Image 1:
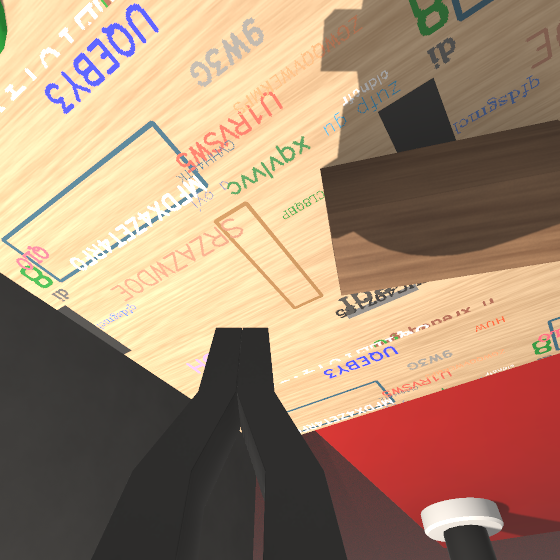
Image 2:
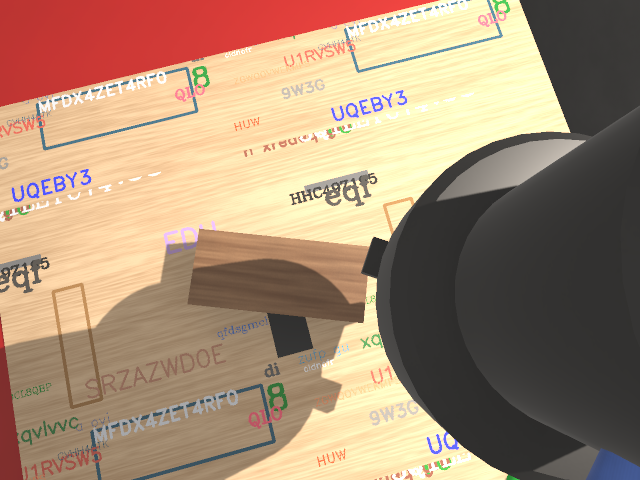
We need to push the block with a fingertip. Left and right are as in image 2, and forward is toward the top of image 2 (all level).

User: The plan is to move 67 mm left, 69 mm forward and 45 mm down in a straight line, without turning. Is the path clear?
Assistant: Yes.
